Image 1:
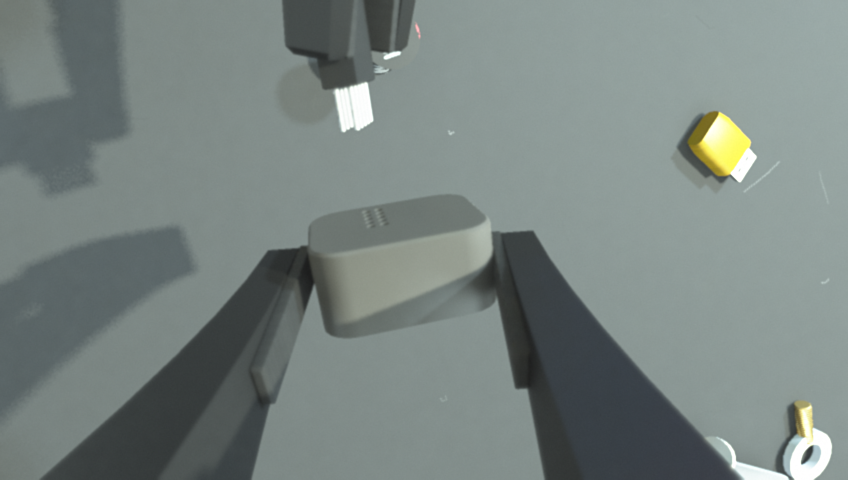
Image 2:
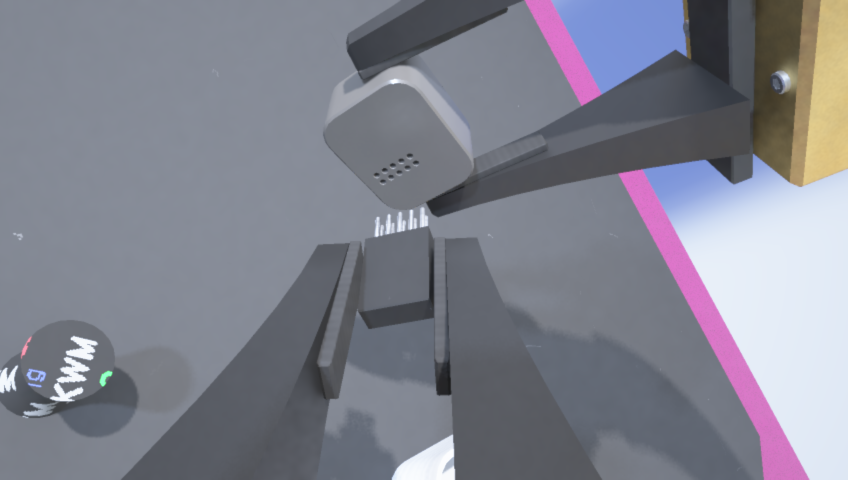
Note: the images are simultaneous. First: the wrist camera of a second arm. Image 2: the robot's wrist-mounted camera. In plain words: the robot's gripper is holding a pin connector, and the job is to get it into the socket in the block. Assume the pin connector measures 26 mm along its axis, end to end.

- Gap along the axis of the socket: 18.3 mm
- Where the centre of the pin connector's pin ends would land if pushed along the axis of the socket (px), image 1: (373, 220)
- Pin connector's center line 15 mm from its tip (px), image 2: (399, 268)
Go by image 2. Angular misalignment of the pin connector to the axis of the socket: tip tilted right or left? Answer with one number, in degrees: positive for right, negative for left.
0
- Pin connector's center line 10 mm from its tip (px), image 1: (348, 68)
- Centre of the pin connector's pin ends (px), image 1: (357, 125)
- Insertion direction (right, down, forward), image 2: [0.00, -0.71, 0.71]
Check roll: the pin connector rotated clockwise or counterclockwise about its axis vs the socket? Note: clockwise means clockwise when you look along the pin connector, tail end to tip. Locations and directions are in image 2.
Clockwise
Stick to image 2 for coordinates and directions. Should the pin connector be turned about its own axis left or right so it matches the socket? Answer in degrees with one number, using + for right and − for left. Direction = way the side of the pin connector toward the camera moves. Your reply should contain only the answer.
-19
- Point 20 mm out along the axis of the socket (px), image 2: (392, 225)
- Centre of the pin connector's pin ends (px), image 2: (401, 218)
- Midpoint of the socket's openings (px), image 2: (396, 169)
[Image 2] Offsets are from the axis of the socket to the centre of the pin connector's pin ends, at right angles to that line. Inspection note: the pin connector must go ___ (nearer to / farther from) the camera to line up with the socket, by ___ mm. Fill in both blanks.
Farther from, 0.8 mm
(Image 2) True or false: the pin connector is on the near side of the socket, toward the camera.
True
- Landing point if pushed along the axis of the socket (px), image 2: (404, 167)
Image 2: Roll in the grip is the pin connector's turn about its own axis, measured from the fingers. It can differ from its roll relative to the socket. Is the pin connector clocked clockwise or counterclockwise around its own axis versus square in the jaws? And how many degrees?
12 degrees counterclockwise
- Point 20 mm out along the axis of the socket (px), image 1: (358, 115)
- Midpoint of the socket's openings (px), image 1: (374, 217)
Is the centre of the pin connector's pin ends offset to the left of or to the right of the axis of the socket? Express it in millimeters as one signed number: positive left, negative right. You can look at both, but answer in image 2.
-1.9
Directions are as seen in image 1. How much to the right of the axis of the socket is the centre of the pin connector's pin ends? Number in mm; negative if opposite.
-0.5
